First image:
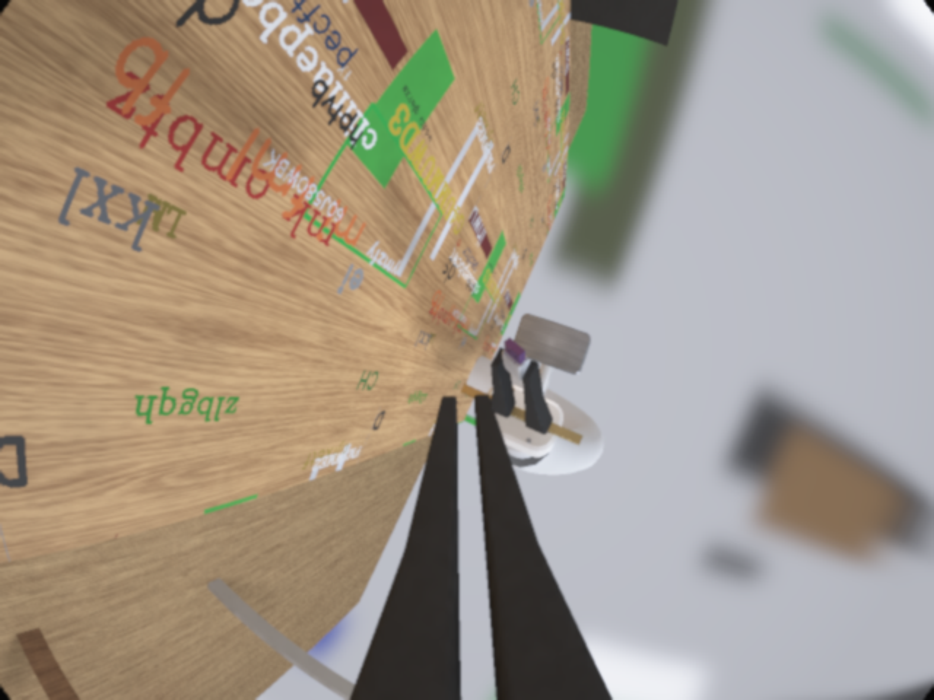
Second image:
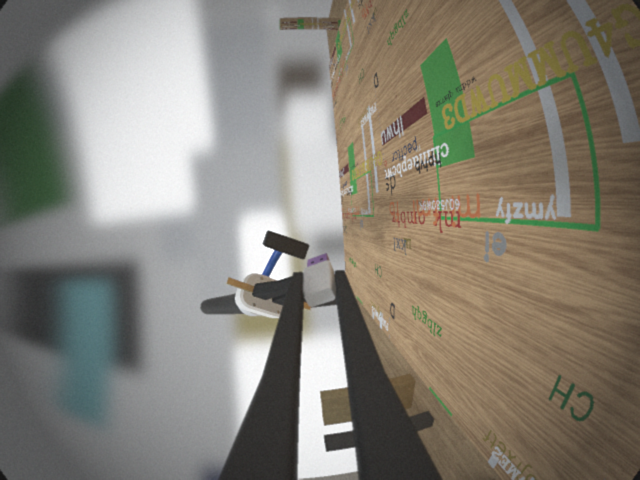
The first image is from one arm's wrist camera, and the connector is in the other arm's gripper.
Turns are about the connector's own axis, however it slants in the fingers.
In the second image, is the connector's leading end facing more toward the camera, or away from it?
Away
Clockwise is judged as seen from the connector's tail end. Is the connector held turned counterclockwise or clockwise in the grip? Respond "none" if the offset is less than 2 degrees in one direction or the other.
Counterclockwise
